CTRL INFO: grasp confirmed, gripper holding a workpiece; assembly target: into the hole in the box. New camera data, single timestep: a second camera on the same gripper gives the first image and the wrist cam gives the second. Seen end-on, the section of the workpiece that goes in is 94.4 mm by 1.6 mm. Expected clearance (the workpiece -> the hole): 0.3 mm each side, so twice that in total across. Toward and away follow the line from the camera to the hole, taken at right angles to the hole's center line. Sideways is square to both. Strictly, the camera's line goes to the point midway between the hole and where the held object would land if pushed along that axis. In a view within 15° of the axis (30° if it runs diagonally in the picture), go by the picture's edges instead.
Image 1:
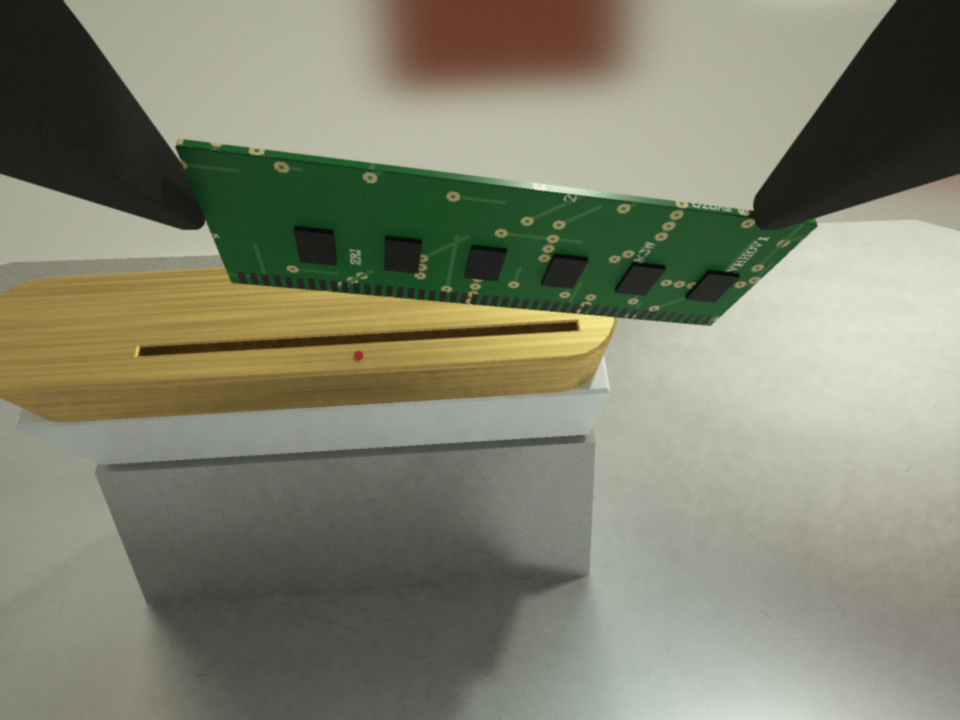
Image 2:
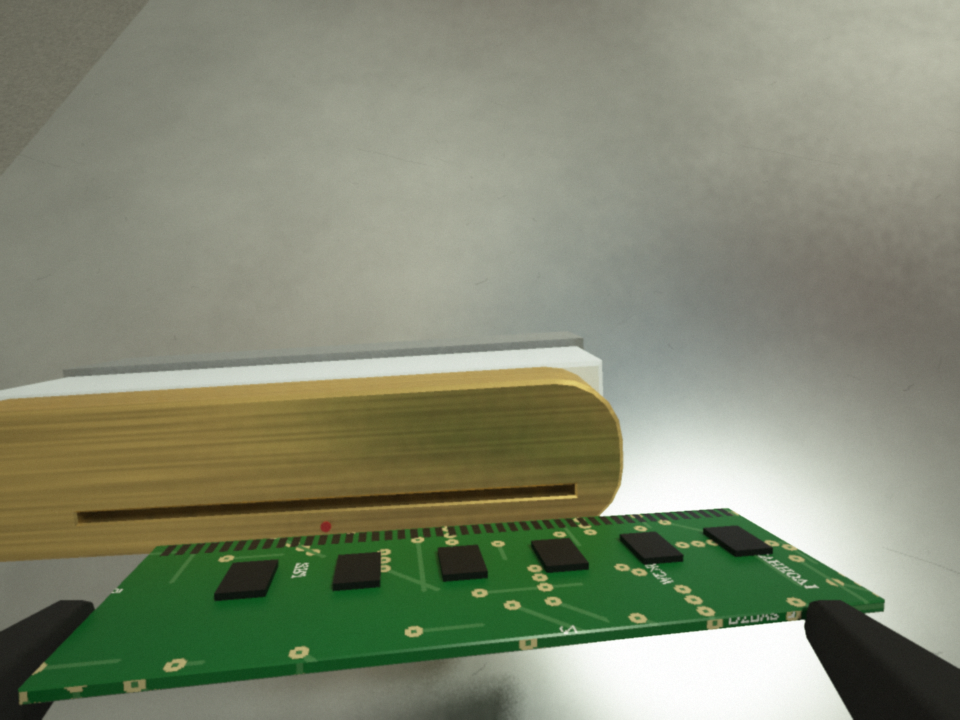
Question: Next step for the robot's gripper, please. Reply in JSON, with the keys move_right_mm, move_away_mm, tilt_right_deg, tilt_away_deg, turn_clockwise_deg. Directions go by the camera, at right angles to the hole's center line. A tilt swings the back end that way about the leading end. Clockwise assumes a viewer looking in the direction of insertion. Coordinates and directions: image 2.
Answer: {"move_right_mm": -24.9, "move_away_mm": 11.6, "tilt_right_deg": -9, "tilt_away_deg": 5, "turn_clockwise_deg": -4}
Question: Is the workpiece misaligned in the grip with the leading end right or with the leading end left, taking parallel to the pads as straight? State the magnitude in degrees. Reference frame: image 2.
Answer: Left, 9.5°
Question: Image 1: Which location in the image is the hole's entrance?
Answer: (359, 338)
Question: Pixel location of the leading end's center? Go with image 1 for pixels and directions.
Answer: (486, 303)
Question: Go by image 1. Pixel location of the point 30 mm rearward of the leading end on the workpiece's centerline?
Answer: (522, 193)
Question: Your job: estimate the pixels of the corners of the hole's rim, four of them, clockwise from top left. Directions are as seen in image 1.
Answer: (147, 345), (568, 321), (570, 330), (145, 355)
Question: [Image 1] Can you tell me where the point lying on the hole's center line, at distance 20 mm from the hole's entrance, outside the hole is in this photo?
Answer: (336, 286)
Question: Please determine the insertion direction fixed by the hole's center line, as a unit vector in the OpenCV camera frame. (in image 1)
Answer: [0.01, 0.43, 0.90]
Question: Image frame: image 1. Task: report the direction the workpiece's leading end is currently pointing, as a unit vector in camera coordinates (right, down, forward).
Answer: [-0.17, 0.45, 0.88]
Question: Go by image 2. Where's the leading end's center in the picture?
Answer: (467, 529)
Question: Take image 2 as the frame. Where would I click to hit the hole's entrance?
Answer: (324, 504)
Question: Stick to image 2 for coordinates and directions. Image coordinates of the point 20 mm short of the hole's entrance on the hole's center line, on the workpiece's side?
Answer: (285, 554)
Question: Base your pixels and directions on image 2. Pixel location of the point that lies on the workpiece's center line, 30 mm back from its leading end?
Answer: (505, 636)
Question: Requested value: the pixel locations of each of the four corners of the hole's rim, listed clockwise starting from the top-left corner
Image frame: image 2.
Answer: (84, 512), (565, 485), (565, 496), (86, 523)
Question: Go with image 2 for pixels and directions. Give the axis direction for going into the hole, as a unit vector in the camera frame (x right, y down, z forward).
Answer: [0.01, -0.12, 0.99]
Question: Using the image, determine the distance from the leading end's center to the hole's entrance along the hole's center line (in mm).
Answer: 12.6 mm
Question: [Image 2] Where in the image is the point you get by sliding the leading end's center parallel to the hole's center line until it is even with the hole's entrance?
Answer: (469, 500)
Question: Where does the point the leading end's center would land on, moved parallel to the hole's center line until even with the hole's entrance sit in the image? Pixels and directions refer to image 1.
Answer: (486, 333)
